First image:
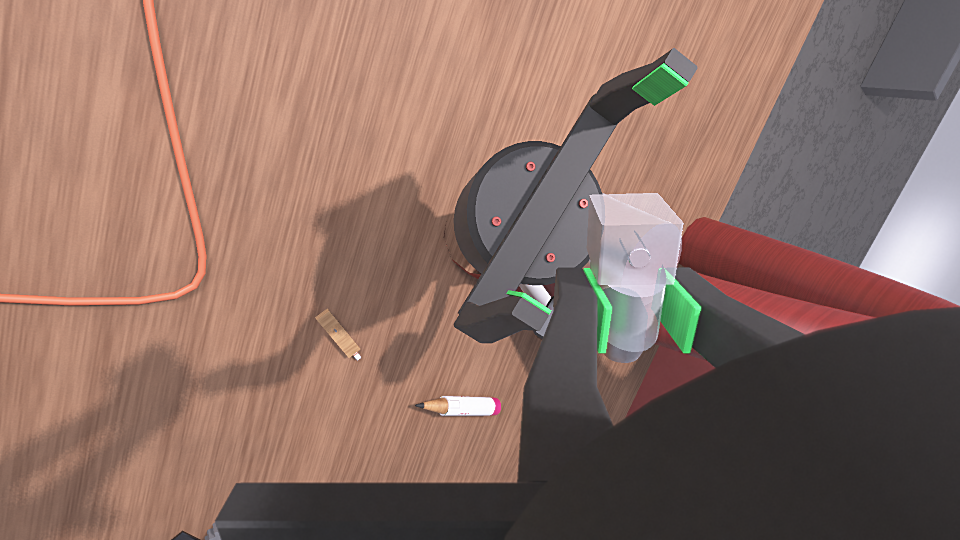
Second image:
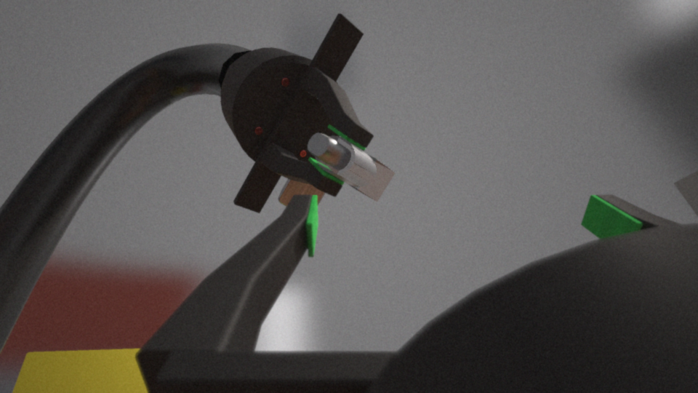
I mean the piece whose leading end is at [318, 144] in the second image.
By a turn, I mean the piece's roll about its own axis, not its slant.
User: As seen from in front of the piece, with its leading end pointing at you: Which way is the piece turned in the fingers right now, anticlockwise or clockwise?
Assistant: anticlockwise
